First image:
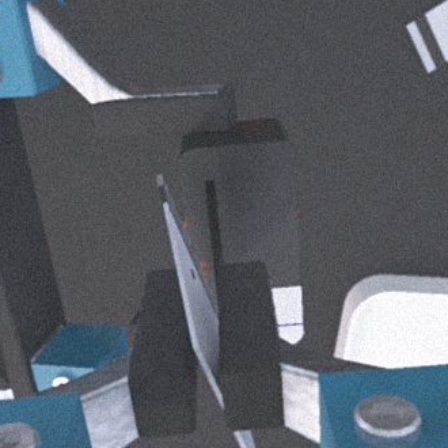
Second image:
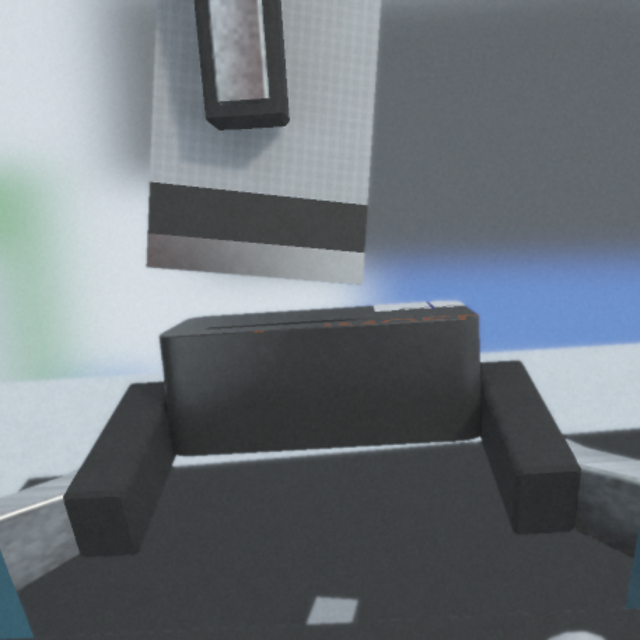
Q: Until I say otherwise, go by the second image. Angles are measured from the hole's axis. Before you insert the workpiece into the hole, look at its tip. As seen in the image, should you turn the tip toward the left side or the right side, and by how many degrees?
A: The right side, 8 degrees
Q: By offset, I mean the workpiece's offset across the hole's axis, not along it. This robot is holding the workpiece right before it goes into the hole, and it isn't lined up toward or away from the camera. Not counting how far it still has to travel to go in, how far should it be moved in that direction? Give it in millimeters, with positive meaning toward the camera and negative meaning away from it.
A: -4.1 mm
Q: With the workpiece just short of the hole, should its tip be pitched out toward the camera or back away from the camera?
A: Back away from the camera
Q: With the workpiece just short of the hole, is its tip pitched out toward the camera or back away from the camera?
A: Out toward the camera
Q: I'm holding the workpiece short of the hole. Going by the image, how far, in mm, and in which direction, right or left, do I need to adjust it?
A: 6.2 mm, right
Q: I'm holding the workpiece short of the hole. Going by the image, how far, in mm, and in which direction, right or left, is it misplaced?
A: 6.2 mm, left
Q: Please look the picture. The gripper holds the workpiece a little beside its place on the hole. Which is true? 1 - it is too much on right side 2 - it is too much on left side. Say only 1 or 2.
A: 2
